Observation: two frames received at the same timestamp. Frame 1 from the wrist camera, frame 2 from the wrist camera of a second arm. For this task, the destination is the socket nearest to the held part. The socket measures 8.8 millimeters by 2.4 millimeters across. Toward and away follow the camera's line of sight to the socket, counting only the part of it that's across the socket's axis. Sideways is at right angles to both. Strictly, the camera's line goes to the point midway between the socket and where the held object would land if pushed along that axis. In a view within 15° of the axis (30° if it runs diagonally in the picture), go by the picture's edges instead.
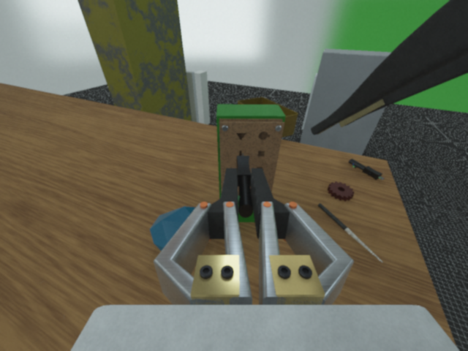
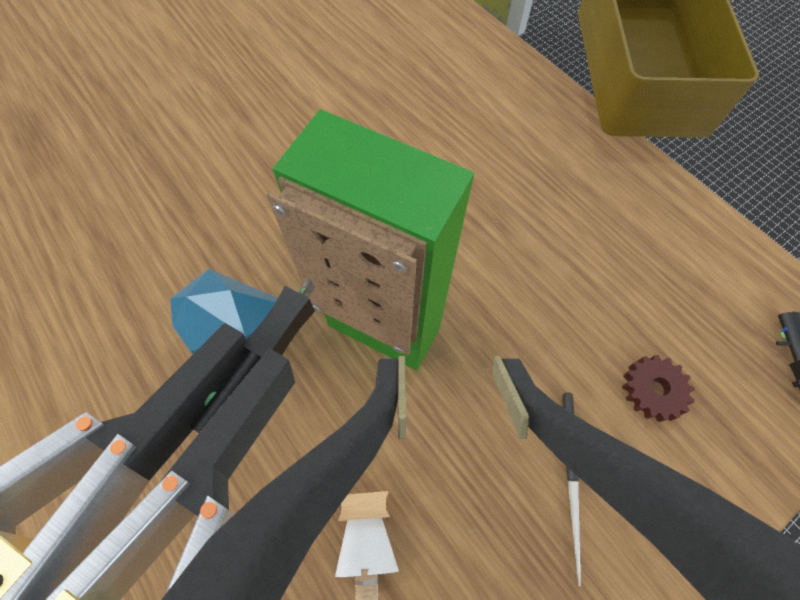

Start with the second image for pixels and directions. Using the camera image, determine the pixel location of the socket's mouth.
x=327, y=263
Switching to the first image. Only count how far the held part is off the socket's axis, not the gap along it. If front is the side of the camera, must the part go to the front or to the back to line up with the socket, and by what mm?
To the back, 5.0 mm.
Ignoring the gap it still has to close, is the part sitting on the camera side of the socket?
Yes
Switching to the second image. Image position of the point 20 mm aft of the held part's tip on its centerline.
x=283, y=322
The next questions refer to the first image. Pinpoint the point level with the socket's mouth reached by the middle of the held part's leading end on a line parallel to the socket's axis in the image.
x=241, y=149
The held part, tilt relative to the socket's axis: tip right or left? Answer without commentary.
right
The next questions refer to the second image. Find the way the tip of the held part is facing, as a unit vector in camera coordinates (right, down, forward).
[0.50, -0.79, 0.35]
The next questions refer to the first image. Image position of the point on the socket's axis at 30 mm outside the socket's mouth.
x=242, y=170
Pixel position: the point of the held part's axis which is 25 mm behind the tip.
x=243, y=172
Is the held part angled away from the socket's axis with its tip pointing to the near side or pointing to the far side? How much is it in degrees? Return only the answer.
0 degrees
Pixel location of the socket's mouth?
x=240, y=154
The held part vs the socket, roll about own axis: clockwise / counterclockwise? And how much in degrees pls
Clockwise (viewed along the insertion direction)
counterclockwise, 1 degree
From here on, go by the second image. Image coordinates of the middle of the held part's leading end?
x=311, y=283
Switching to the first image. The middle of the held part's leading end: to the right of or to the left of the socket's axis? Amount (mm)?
right, 1.9 mm
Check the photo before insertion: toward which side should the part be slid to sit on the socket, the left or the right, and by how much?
The left, 1.9 mm
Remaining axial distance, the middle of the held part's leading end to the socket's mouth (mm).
13.5 mm
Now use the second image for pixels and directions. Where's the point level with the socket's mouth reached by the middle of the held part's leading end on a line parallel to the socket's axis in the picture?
x=328, y=258
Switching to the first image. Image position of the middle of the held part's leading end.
x=242, y=156
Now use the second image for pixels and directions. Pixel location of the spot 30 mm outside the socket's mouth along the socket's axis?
x=289, y=319
